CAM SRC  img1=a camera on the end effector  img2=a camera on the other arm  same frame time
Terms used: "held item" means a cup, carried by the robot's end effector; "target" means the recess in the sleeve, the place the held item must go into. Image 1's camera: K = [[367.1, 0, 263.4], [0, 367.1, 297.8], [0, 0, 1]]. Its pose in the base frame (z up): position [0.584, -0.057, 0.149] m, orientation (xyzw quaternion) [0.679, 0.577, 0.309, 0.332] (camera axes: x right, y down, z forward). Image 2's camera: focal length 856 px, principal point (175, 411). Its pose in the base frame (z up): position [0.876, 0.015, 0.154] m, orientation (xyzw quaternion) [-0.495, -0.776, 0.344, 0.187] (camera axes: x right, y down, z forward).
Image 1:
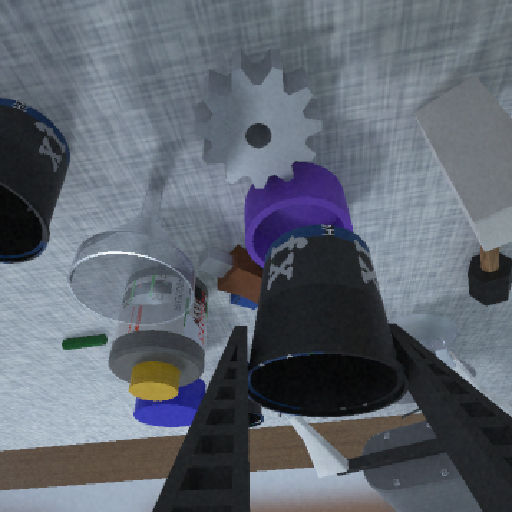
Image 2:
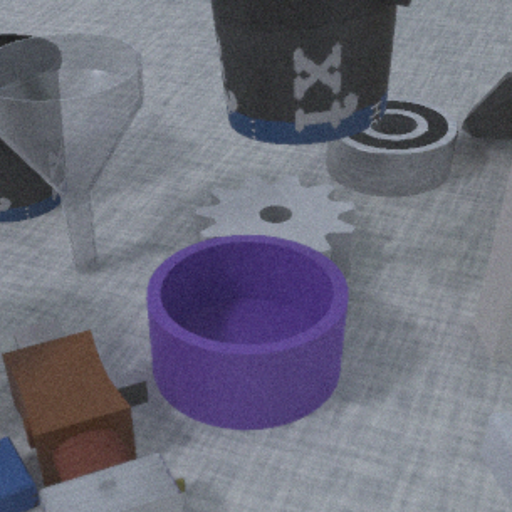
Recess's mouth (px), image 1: (298, 240)
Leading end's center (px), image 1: (316, 263)
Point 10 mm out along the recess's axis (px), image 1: (300, 256)
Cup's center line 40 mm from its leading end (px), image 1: (321, 365)
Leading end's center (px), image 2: (306, 110)
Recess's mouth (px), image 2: (246, 289)
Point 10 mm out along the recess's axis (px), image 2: (246, 256)
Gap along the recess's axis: 37.0 mm
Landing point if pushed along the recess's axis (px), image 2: (298, 242)
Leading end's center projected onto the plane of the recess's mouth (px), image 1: (306, 197)
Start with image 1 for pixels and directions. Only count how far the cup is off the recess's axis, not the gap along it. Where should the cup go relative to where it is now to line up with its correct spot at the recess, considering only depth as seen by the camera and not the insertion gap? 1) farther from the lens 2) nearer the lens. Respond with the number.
1
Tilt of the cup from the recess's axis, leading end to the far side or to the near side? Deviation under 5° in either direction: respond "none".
none
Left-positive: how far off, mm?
-5.9 mm
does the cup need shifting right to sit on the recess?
no
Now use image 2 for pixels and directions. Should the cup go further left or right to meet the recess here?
left
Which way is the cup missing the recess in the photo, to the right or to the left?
It's missing it to the right.
